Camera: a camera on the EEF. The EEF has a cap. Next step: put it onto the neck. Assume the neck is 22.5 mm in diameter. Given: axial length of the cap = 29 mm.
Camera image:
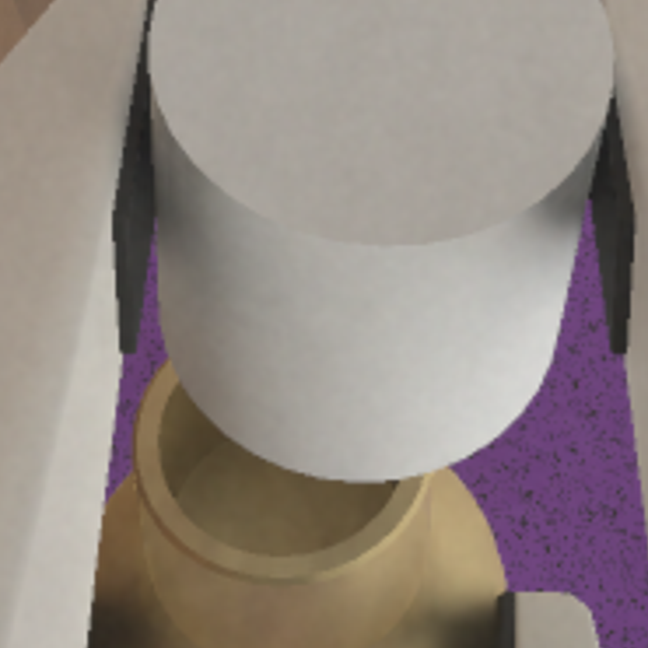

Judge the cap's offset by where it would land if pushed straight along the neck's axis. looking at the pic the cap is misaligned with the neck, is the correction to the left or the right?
to the left
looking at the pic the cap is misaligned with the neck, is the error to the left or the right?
to the right
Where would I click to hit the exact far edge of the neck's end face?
(282, 308)
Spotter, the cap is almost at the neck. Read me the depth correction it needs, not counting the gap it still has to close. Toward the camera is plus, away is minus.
+1.4 mm
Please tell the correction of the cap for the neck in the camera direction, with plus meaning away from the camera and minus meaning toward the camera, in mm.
-1.4 mm
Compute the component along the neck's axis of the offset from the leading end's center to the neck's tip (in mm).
18.0 mm
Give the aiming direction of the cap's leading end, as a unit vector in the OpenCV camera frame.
[-0.05, 0.64, 0.77]
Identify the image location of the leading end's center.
(359, 298)
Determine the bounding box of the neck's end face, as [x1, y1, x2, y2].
[137, 309, 428, 576]
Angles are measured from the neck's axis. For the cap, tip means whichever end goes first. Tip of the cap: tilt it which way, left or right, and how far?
2.3° to the right
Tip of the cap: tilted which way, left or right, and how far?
2.3° to the left
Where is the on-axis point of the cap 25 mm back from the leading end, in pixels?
(378, 88)
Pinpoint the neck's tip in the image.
(283, 437)
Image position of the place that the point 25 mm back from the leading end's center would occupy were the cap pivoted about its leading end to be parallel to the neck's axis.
(361, 90)
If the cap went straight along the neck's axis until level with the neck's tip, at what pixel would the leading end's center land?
(358, 419)
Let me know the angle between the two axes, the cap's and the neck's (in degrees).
2.3°
